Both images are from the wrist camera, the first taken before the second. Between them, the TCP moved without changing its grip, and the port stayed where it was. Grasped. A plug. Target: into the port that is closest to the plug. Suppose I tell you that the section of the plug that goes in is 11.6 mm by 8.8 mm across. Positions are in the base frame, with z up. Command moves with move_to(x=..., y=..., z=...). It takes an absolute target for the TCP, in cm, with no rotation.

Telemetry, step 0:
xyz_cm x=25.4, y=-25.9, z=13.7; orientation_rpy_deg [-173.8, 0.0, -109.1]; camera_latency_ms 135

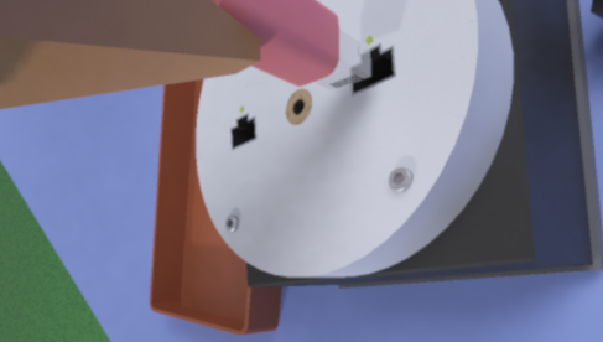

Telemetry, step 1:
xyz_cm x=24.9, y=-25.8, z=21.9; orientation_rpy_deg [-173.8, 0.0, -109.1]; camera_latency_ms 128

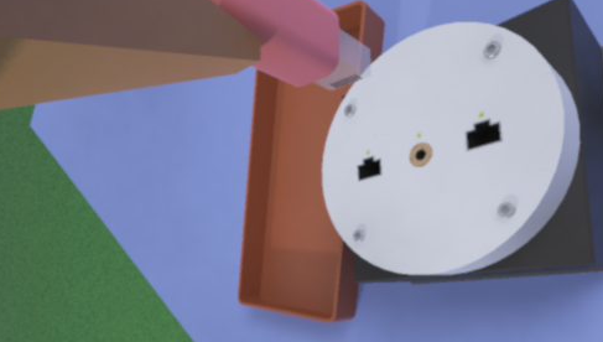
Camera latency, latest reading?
128 ms

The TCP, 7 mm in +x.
move_to(x=25.6, y=-25.8, z=21.9)

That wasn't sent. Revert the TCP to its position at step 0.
move_to(x=25.4, y=-25.9, z=13.7)
